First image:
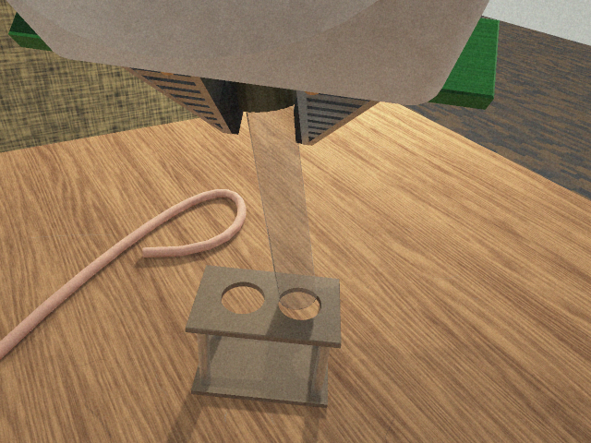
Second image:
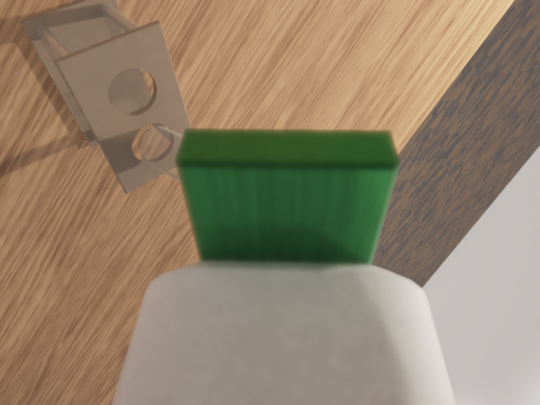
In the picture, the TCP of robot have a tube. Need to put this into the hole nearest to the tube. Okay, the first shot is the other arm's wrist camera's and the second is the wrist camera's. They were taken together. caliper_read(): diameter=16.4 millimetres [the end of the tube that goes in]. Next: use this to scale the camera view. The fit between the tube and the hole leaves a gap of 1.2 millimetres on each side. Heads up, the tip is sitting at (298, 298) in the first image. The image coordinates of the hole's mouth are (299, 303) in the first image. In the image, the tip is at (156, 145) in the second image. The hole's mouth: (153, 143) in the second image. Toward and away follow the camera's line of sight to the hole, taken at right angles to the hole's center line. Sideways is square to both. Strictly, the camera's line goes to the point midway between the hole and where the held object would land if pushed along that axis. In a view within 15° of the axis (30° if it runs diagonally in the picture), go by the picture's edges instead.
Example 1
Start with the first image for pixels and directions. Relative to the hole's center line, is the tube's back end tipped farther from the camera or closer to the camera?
farther

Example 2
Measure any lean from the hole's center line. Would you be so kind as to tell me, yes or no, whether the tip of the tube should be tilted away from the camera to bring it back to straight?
Yes

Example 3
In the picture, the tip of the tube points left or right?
right

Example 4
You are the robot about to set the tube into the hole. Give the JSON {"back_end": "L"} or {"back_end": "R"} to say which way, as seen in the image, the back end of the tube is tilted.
{"back_end": "L"}

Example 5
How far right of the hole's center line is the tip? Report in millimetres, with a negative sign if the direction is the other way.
-1.0

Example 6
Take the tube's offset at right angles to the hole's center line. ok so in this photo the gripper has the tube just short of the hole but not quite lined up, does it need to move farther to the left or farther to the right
farther to the right
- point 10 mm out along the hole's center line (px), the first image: (301, 286)
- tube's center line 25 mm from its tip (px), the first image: (290, 249)
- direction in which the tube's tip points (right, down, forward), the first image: [0.12, 0.87, 0.49]
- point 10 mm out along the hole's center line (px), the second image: (164, 155)
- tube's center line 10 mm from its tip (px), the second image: (168, 151)
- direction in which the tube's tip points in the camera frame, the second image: [-0.67, -0.35, 0.66]
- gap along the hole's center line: 2.8 mm
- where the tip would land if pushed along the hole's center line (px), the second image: (153, 141)
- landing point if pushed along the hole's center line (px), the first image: (297, 302)
